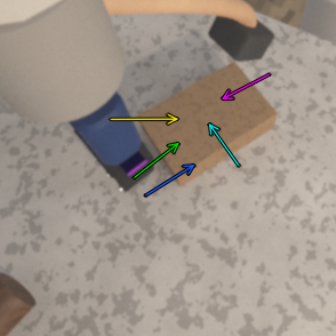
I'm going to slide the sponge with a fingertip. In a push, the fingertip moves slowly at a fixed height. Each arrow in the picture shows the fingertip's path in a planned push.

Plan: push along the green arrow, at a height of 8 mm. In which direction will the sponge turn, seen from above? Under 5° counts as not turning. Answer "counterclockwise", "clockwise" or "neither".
neither
